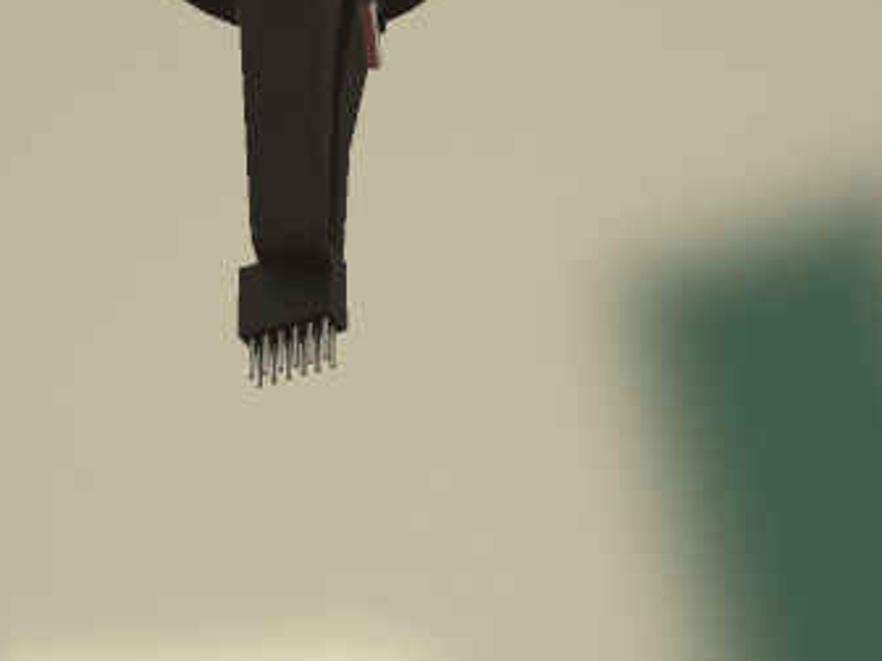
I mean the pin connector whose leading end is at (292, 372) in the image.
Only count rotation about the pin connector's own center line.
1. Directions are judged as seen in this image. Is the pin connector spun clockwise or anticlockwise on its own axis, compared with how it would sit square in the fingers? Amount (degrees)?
anticlockwise, 18°
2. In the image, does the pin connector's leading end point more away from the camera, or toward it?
toward
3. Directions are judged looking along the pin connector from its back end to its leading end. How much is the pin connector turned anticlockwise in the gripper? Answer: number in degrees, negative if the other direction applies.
-18
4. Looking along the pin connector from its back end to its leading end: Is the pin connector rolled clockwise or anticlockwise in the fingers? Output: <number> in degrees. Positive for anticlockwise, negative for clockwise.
-18
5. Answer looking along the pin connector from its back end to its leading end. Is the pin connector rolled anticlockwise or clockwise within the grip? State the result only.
clockwise
